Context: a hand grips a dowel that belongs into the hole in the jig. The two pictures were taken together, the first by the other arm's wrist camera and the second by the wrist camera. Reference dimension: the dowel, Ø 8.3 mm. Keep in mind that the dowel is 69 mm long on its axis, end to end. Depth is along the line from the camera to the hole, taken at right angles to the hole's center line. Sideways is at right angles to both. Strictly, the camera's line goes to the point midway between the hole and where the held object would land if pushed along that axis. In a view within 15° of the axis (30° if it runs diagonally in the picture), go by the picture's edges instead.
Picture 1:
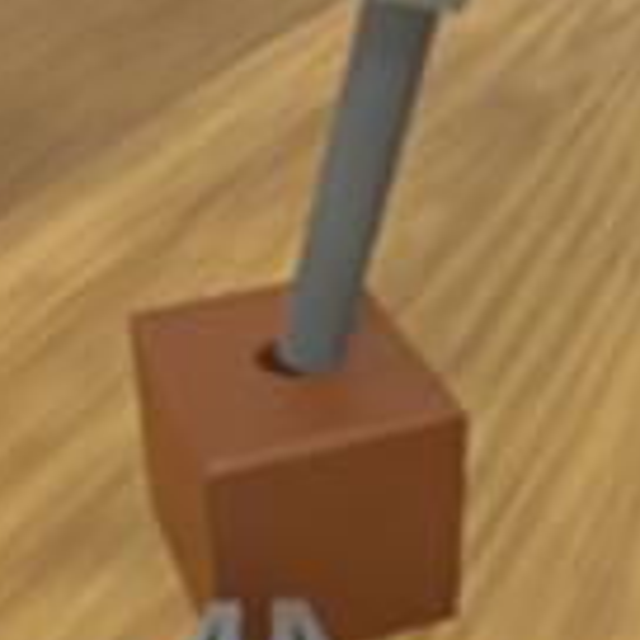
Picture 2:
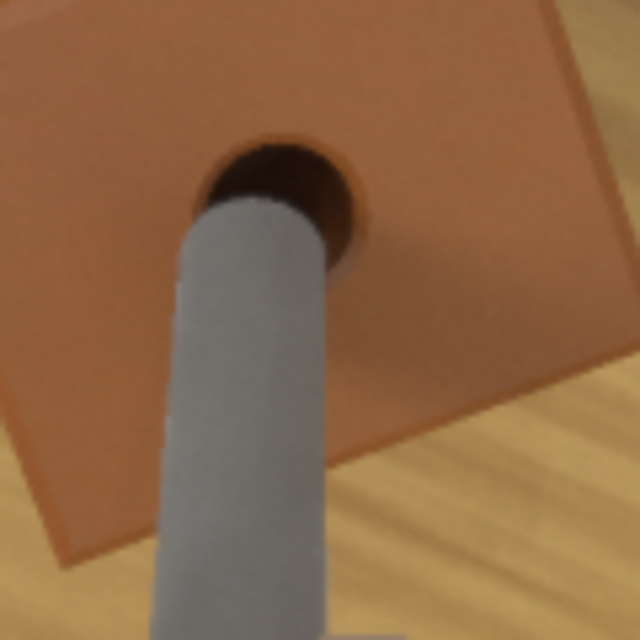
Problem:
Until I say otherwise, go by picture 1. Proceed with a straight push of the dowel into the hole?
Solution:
No. Tilt the dowel's tail end 13 deg left and 7 deg away from the camera, pivoting on its tip. Move the dowel 2.2 mm left and 1.8 mm away from the camera. Then guide it straight in.
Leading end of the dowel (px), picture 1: [310, 352]
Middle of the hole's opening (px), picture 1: [292, 353]
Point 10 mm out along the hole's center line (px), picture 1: [289, 283]
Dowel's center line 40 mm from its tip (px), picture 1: [385, 64]
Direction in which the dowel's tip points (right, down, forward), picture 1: [-0.22, 0.75, 0.63]
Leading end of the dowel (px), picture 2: [252, 264]
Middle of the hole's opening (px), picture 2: [281, 220]
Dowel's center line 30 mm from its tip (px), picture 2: [241, 547]
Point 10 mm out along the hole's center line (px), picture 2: [300, 263]
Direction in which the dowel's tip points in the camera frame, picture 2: [-0.04, -0.41, 0.91]
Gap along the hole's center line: 1.2 mm
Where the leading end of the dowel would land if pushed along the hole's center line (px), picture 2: [250, 259]
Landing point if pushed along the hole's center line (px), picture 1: [310, 360]
